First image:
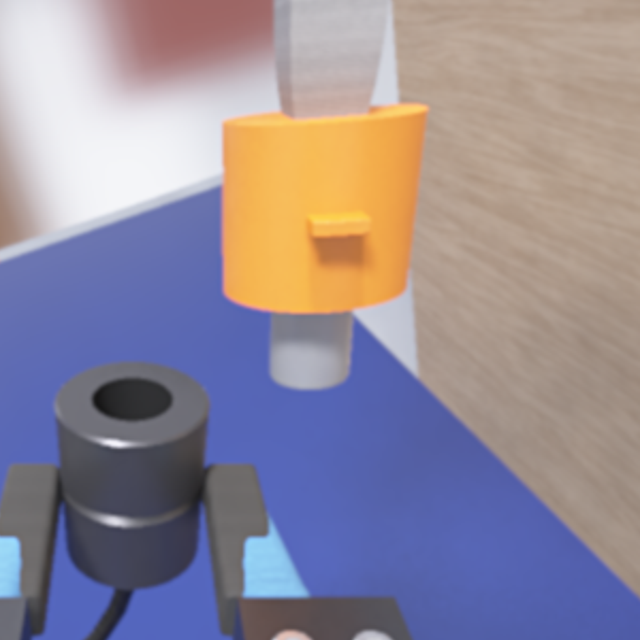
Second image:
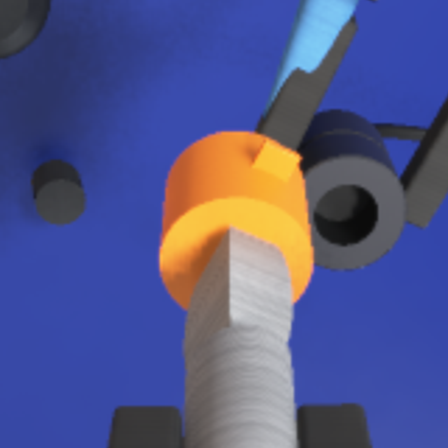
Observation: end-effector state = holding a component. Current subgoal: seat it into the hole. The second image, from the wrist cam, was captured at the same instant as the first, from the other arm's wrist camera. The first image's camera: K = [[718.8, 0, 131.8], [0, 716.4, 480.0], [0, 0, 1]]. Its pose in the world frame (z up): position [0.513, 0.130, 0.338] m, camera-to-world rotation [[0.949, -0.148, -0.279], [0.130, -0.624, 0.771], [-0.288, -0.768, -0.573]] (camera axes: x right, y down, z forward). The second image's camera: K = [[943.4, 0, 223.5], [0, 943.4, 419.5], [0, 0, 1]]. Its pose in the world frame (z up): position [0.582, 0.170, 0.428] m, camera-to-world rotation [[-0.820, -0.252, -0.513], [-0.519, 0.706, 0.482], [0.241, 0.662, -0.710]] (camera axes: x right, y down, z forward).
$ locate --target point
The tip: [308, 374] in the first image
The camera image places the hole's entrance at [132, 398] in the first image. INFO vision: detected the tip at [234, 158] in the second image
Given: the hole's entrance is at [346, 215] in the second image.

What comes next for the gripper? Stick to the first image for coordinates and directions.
Swing the component's back end 6° to the right and 8° toward the viewer, pivoting on its tip. Move the component 0.0235 m to the left. Then slide it straight in.
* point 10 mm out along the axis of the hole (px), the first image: [132, 334]
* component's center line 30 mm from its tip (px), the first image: [321, 122]
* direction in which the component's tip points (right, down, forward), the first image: [0.08, 0.86, 0.50]
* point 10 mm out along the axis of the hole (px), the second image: [351, 238]
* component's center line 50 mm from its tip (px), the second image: [237, 350]
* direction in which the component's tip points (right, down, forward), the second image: [0.00, -0.69, 0.72]
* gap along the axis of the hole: 0.0057 m
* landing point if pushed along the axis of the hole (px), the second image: [234, 147]
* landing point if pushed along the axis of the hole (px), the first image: [302, 410]
